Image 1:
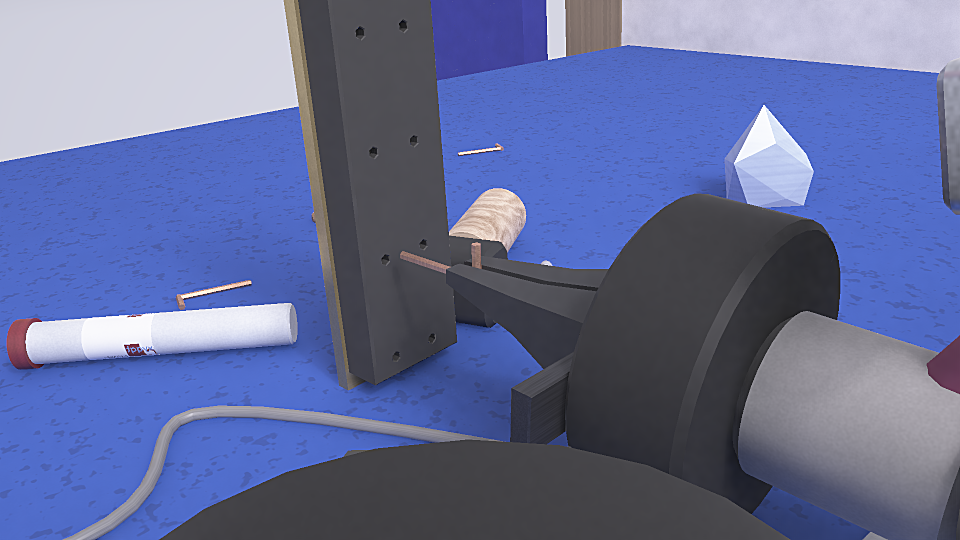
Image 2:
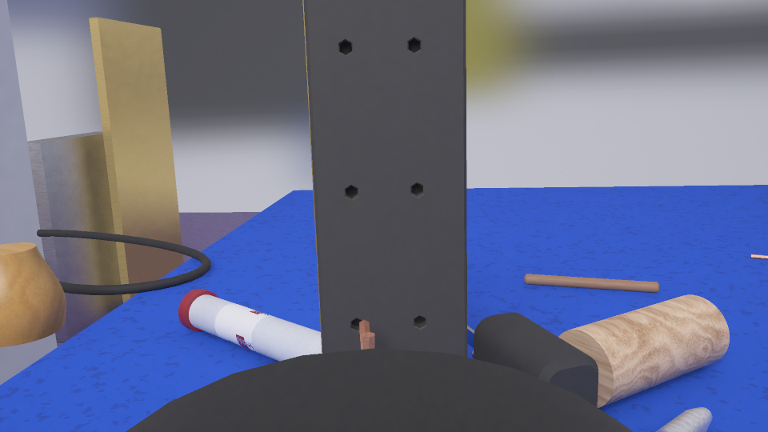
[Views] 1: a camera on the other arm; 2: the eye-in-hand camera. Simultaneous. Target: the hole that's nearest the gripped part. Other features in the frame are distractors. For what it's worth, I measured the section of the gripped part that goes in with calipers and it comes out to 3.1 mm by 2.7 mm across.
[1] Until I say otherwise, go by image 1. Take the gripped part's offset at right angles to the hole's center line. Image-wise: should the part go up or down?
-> Down
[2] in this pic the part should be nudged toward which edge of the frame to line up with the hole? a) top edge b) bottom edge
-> b
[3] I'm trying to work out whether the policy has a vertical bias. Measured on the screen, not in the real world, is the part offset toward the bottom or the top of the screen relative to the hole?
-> Top
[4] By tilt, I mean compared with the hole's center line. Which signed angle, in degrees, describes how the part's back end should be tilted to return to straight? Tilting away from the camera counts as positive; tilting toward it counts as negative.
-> -2°
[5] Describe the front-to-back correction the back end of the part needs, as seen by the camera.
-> Leaning toward the camera
